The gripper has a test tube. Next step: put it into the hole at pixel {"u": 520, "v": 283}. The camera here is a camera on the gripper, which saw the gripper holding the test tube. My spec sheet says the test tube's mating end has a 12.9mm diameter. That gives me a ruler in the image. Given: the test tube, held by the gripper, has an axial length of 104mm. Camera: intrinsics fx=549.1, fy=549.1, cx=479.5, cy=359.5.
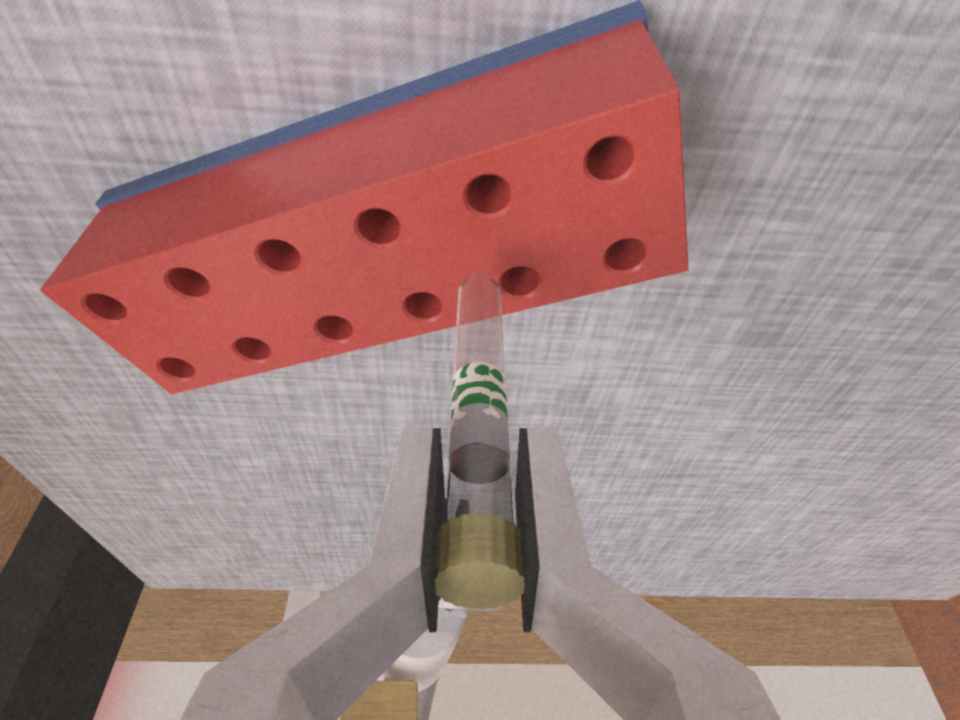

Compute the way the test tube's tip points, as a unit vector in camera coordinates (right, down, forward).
[0.00, -0.63, 0.77]
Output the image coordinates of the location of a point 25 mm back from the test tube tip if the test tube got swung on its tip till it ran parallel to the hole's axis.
(480, 331)
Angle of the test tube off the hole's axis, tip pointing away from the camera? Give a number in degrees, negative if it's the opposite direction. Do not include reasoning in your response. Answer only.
10
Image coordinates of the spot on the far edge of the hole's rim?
(520, 297)
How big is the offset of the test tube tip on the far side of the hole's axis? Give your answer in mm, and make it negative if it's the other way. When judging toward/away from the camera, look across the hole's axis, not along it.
-14
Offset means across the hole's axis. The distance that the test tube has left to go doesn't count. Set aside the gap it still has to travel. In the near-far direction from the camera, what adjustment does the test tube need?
Move it farther from the camera.
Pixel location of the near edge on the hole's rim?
(520, 268)
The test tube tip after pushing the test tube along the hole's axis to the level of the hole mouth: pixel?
(479, 254)
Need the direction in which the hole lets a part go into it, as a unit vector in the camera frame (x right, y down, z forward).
[-0.01, -0.76, 0.65]
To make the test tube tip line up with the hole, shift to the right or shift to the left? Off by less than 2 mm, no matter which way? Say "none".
Right
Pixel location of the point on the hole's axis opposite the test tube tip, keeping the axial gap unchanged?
(522, 304)
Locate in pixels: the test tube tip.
(479, 274)
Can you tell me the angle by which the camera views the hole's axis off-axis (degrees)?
42
